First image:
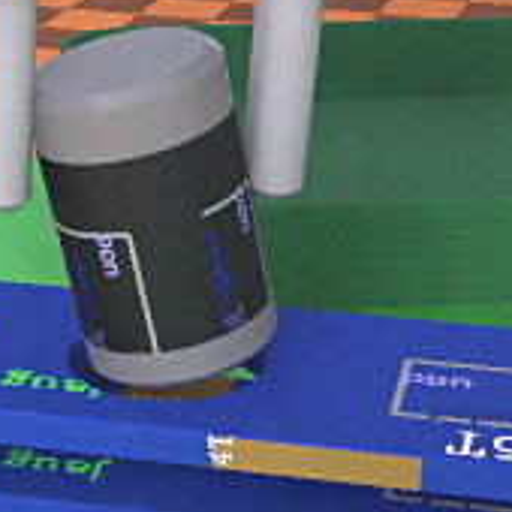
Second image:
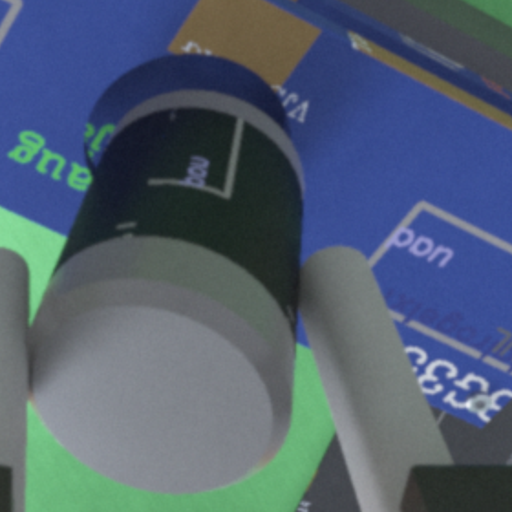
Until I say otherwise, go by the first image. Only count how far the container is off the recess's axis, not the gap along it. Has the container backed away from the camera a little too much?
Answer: No
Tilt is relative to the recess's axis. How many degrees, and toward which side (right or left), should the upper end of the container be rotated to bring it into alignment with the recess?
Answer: 13° to the right
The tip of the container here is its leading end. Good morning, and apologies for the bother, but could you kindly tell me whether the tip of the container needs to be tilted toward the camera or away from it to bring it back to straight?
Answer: Toward
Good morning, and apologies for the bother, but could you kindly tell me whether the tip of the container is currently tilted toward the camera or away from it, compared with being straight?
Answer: Away
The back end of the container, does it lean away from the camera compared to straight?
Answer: No
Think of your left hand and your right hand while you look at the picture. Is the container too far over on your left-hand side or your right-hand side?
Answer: It's too far over on the right-hand side.
